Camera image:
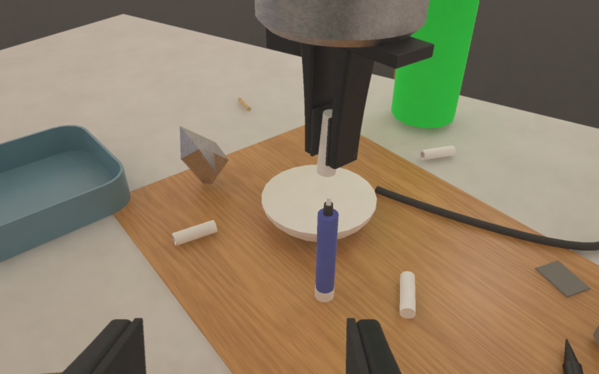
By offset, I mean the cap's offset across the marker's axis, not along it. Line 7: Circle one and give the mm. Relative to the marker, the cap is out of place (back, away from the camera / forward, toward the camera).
Forward, toward the camera, 15.8 mm
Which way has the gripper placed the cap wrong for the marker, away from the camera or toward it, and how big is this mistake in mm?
Toward the camera, 15.8 mm.
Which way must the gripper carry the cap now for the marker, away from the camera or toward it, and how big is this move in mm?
Away from the camera, 15.8 mm.
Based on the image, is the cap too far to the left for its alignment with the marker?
Yes
